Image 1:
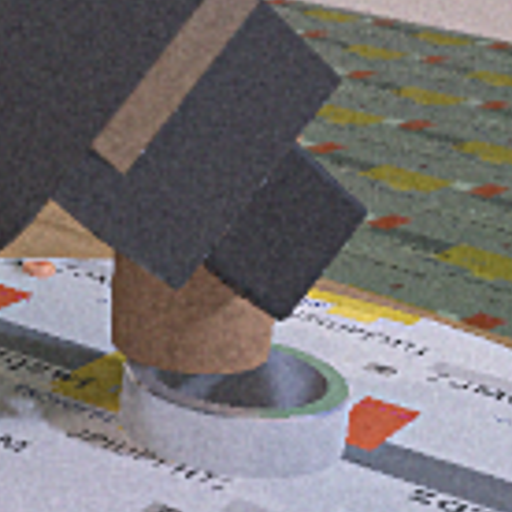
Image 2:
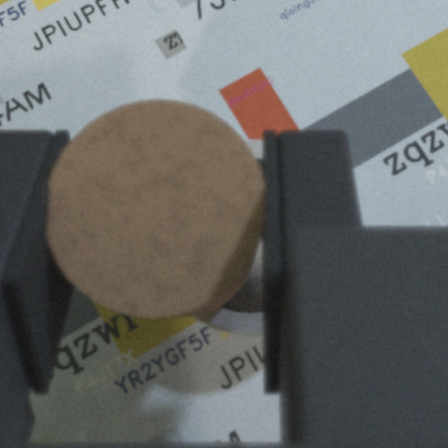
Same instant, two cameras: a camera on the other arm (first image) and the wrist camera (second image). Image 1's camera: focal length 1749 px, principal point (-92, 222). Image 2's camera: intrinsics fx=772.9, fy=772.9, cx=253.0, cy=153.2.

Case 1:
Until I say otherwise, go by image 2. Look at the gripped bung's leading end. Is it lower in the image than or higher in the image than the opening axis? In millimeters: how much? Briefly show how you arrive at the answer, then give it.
Lower end at (183, 243), opening at (249, 233)
Gap along the axis ≈ 0.5 mm
Pushed straight in, it lands at (184, 243)
Its miss has a component of 10.7 px toward the bottom of the picture
Scale that way ≈ 6.63 px/mm
Offset = 10.7 / 6.63 = 1.6 mm
So: 1.6 mm lower

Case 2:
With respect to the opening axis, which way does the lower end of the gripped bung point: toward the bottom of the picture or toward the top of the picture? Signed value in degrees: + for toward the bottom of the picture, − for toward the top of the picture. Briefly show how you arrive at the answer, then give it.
Lower end at (183, 243)
30 mm back along its center line: (157, 207)
If it were straight, that would be at (160, 200)
The difference has a component of 6.9 px toward the bottom of the picture
At about 8.8 px/mm, that's 6.9 / 8.8 = 0.8 mm
Its top leans asin(0.8 / 30) = 2° that way, so its lower end points toward the top of the picture
So: -2

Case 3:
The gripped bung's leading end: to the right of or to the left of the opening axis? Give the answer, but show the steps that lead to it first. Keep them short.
Lower end at (183, 243), opening at (249, 233)
Gap along the axis ≈ 0.5 mm
Pushed straight in, it lands at (184, 243)
Its miss has a component of 65.3 px left
Scale that way ≈ 6.68 px/mm
Offset = 65.3 / 6.68 = 9.8 mm
So: Left
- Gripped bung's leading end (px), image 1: (189, 344)
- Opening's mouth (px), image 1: (237, 373)
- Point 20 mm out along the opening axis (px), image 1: (256, 227)
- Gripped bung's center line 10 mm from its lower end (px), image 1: (195, 274)
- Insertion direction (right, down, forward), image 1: [-0.06, 0.95, 0.30]
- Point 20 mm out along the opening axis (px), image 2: (248, 205)
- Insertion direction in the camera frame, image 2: [0.00, 0.27, 0.96]
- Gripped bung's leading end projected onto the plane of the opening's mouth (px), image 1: (189, 347)
